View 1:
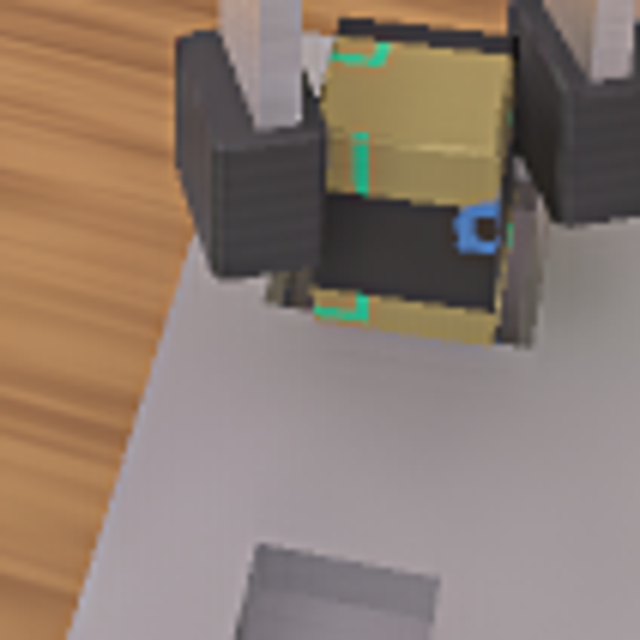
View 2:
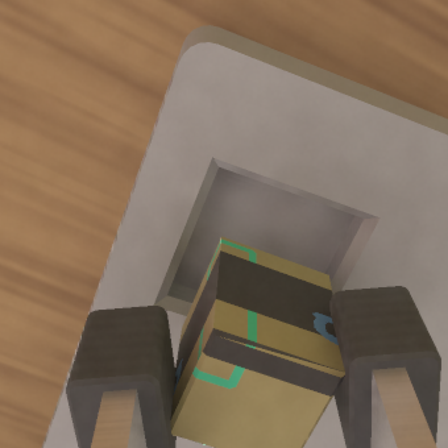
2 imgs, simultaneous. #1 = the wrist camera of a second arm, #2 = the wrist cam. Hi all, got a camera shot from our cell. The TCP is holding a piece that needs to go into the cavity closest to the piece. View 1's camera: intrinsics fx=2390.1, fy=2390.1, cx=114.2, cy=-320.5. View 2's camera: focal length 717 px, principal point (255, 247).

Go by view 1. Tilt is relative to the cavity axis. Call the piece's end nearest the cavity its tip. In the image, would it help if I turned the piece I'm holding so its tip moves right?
No
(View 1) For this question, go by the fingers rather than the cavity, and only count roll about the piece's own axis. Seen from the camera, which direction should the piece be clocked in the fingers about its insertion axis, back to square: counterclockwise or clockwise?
counterclockwise
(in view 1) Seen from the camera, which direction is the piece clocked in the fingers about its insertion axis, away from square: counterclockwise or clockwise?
clockwise
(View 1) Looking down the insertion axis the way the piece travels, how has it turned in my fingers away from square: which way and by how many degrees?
Clockwise, 25.9 degrees
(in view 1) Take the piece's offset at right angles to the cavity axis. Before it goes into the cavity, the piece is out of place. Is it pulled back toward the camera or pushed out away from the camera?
Pulled back
